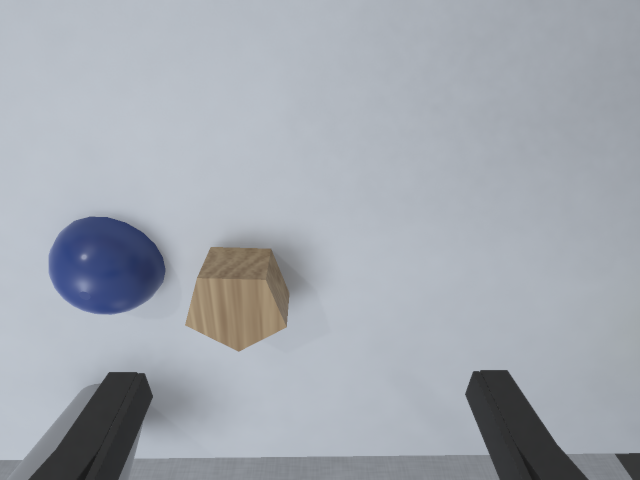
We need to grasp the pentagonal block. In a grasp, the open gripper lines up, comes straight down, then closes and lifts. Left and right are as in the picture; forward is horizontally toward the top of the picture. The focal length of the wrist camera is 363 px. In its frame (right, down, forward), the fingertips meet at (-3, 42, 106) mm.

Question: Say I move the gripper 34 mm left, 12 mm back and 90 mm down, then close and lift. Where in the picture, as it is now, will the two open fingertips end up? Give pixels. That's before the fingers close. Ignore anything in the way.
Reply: (155, 250) and (335, 251)

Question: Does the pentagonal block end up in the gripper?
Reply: No
